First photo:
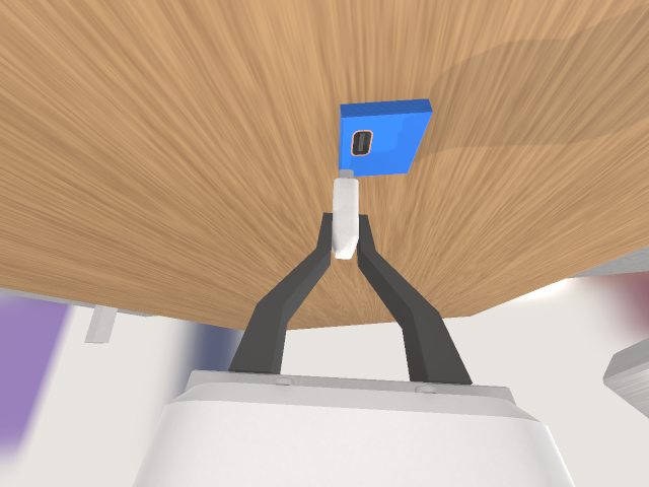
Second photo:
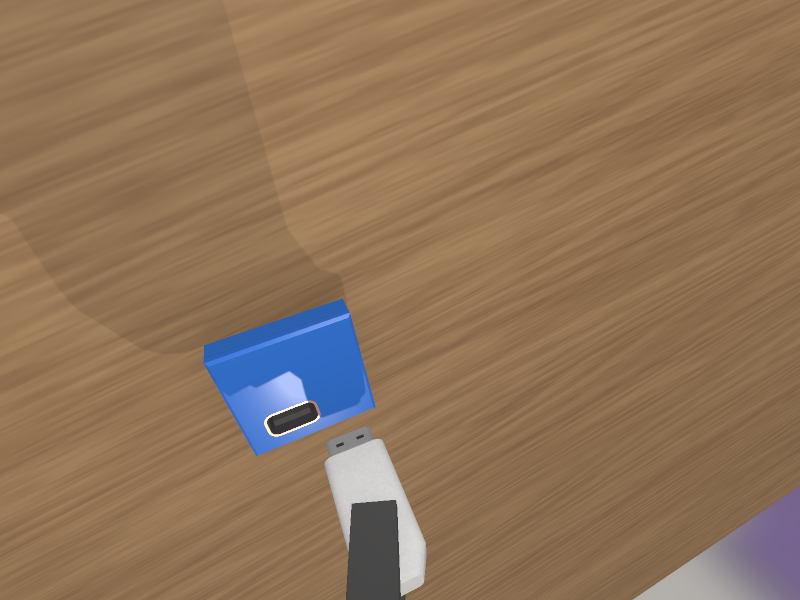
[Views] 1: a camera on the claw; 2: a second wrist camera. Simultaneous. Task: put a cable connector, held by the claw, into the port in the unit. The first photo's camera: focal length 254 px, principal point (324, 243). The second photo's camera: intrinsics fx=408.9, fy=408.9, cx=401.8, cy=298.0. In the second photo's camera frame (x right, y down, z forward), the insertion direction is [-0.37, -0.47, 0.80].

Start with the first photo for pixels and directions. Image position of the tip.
(345, 178)
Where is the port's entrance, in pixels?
(361, 143)
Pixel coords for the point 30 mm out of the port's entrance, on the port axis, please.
(368, 192)
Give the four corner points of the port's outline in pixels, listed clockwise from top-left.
(354, 131), (372, 130), (368, 154), (352, 155)
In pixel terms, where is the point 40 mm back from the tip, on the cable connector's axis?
(344, 244)
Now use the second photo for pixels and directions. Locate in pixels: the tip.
(349, 439)
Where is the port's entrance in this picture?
(293, 418)
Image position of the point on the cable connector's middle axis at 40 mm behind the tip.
(393, 567)
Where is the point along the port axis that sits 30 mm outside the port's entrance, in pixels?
(310, 498)
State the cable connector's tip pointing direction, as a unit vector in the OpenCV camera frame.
[-0.38, -0.56, 0.74]
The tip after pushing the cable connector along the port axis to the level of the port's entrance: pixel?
(341, 418)
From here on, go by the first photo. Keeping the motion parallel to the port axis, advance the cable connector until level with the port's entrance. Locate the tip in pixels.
(343, 164)
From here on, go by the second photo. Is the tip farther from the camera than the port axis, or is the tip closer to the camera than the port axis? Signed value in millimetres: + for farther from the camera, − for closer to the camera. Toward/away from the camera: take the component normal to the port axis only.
7.5
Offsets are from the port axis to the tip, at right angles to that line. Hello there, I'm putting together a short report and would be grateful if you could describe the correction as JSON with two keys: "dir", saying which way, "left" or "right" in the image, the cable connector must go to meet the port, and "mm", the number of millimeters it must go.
{"dir": "left", "mm": 15.1}
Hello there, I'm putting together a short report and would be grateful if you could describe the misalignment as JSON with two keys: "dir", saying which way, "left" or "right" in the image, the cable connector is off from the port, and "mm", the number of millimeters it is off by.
{"dir": "right", "mm": 15.1}
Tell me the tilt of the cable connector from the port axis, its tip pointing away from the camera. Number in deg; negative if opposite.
-6
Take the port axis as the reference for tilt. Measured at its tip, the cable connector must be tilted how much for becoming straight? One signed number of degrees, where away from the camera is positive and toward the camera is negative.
+6°
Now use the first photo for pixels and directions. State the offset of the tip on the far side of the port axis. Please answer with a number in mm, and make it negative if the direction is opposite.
13.0
